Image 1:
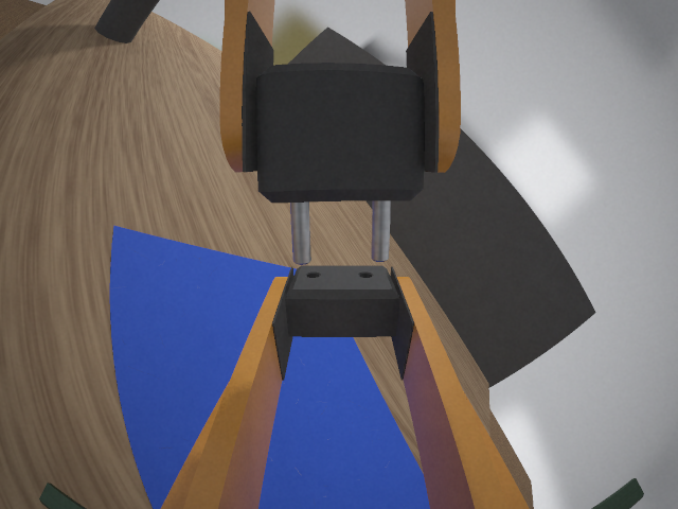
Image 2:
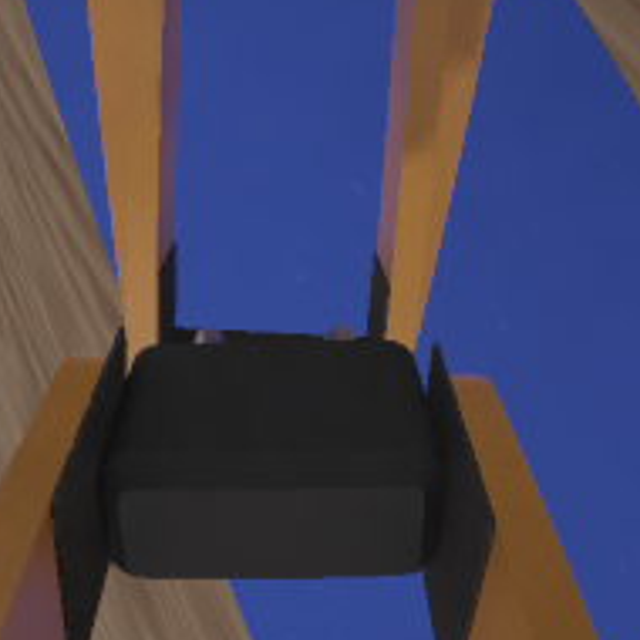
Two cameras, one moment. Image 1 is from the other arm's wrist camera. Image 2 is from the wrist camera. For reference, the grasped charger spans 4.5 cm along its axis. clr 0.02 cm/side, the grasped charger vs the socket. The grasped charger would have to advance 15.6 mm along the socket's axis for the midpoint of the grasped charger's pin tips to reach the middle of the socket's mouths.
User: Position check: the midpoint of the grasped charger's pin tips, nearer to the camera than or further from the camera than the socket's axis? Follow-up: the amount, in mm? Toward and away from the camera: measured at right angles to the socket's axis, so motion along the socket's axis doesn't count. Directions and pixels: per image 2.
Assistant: nearer, 29.4 mm

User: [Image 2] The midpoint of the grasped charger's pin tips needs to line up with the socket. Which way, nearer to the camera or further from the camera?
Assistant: further

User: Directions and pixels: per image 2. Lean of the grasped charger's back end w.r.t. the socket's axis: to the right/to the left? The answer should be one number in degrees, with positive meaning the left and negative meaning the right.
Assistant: -1

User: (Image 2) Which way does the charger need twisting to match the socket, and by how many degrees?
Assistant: Clockwise, 4°

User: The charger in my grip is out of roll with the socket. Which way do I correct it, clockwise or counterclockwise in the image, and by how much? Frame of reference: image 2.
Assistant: Clockwise, by 4°.

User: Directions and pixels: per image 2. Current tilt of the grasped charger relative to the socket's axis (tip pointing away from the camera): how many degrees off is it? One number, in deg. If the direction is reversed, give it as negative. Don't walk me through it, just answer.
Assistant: 0
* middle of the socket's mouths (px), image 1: (339, 274)
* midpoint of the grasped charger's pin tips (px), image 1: (341, 261)
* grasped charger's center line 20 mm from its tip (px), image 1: (340, 177)
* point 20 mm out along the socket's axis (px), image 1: (339, 220)
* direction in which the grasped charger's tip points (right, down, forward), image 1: [0.01, 0.95, 0.31]
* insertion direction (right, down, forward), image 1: [0.00, 0.95, 0.31]
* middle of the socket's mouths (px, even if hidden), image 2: (270, 449)
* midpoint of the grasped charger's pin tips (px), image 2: (274, 338)
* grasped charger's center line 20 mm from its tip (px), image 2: (273, 408)
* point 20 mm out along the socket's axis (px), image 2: (268, 518)
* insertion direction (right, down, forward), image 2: [0.02, -0.40, 0.92]
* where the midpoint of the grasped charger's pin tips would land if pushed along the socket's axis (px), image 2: (276, 296)
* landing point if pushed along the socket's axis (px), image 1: (341, 316)

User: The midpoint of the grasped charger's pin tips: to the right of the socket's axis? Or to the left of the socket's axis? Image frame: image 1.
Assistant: right
